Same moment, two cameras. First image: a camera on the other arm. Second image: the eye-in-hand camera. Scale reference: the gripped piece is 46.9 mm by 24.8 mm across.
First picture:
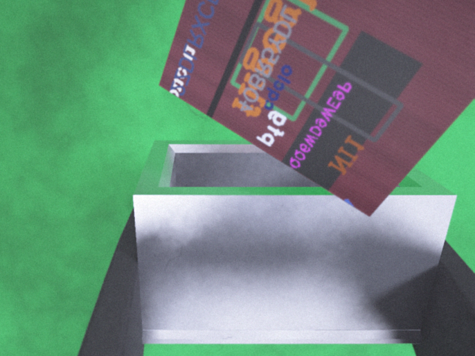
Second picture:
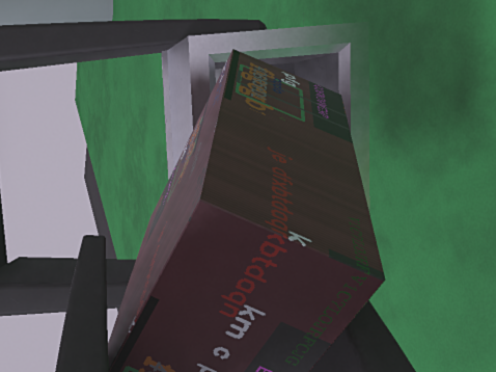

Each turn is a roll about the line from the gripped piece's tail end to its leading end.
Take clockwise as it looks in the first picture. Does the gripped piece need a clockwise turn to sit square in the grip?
no

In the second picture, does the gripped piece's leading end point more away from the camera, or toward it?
away

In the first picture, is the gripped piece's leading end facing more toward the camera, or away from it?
away

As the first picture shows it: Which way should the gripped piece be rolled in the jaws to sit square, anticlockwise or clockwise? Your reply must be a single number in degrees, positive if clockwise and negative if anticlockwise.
-18

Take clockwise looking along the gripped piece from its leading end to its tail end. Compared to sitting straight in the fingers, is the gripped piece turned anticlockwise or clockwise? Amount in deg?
anticlockwise, 18 deg
